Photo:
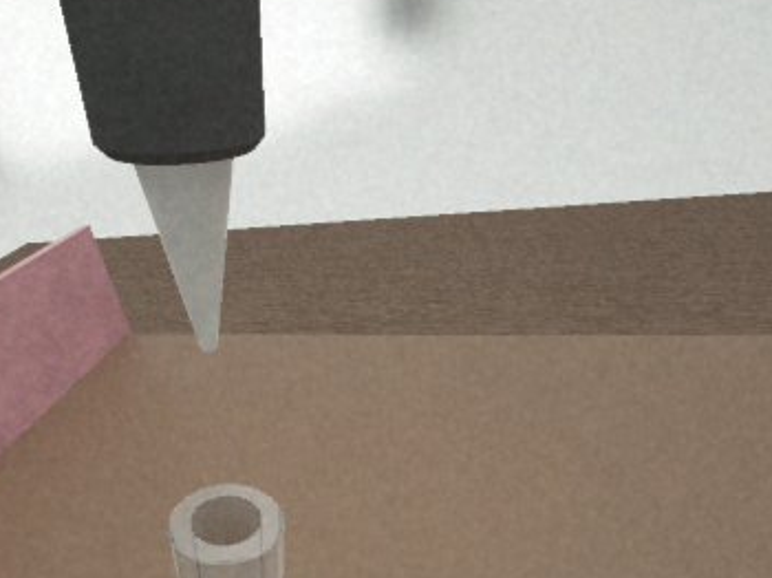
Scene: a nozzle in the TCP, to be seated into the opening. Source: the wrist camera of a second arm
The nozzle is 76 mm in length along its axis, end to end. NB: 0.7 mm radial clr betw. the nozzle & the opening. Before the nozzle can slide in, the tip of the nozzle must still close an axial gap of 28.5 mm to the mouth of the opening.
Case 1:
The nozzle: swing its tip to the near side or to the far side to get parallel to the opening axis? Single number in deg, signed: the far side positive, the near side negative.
-0.7

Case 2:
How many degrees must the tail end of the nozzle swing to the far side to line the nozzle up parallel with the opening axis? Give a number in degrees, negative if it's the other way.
0.7

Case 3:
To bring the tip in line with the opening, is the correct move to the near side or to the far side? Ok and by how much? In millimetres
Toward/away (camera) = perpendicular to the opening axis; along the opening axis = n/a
0.0 mm

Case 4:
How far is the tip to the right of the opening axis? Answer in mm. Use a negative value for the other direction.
-0.1

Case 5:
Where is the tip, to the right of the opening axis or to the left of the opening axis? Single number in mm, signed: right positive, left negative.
-0.1

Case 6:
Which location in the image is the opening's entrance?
(226, 519)

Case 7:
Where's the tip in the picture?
(209, 347)

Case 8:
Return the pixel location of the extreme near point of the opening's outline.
(228, 545)

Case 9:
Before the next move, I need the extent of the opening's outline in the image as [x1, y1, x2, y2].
[190, 495, 261, 545]

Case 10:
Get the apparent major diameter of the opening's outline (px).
72

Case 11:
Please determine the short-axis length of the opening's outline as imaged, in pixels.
49

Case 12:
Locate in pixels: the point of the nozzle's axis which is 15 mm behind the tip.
(190, 208)

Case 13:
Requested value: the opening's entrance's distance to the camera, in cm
8.2 cm

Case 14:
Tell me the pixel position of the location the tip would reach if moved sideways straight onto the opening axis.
(209, 347)

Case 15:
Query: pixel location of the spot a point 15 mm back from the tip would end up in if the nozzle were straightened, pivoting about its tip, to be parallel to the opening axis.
(195, 207)

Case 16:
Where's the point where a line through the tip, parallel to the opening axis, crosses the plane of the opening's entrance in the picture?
(225, 519)
